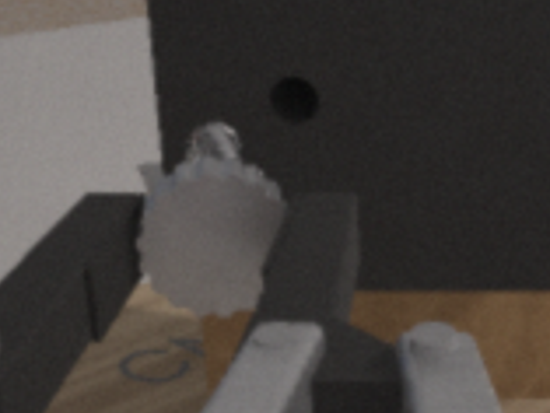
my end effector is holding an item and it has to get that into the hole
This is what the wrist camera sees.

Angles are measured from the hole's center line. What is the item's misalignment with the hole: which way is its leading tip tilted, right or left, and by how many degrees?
Left, 13.2 degrees

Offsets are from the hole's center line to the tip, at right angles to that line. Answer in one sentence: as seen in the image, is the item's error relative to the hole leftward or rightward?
Its error is leftward.

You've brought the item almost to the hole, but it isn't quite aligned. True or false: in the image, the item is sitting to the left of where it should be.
True
